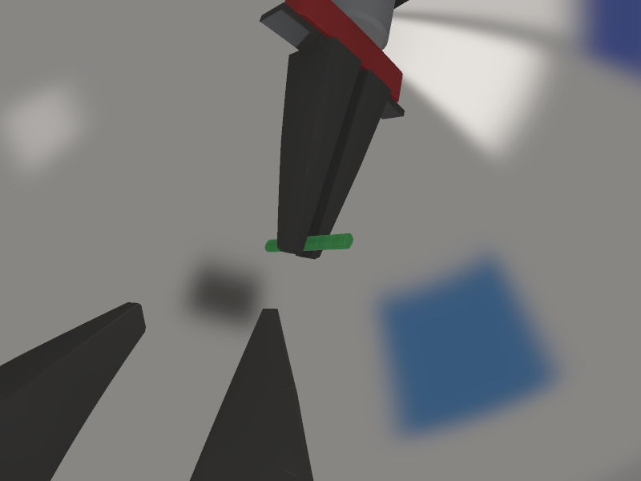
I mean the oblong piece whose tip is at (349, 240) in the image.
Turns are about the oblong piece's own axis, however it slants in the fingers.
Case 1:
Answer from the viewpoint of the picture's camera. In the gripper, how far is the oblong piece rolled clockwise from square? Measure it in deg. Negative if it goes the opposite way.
28
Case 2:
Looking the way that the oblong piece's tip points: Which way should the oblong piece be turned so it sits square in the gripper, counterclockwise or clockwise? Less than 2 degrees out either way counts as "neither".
Clockwise
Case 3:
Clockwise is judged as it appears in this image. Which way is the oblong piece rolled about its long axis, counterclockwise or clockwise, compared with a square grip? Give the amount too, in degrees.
Clockwise, 28 degrees
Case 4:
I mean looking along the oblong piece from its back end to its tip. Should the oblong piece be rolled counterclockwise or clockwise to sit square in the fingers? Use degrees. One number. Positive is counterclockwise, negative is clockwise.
-28
